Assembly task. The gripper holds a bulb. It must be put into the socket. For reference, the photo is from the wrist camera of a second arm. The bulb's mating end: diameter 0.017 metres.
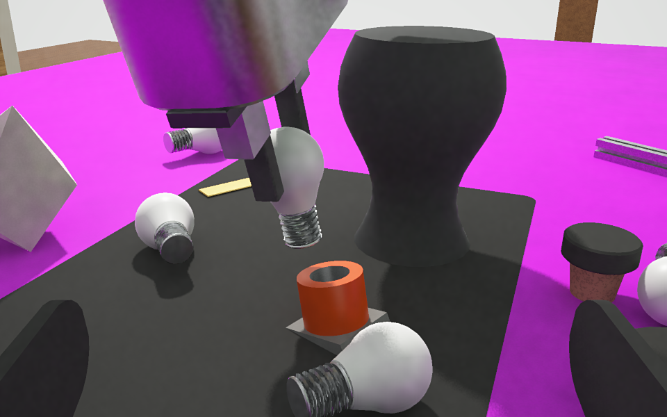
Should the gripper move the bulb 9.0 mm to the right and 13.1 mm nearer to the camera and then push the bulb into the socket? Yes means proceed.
No. Tilt the bulb's back end 3° to the right and 8° further from the camera, pivoting on its leading end. Then make that move, and slide it straight in.
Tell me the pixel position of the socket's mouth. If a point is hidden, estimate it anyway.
(329, 273)
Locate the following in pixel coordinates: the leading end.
(303, 240)
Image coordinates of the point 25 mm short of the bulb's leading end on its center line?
(292, 188)
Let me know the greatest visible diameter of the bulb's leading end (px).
35 px
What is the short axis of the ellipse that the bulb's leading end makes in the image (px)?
15 px
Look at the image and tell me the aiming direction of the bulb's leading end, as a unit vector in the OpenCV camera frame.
[0.17, 0.90, 0.39]
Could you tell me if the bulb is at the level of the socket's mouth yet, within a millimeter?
no
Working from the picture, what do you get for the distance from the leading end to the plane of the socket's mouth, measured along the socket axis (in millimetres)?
12.3 mm
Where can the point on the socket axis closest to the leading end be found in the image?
(325, 246)
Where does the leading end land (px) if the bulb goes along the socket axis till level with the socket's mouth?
(307, 265)
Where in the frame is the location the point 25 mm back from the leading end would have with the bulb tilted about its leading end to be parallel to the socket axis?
(295, 185)
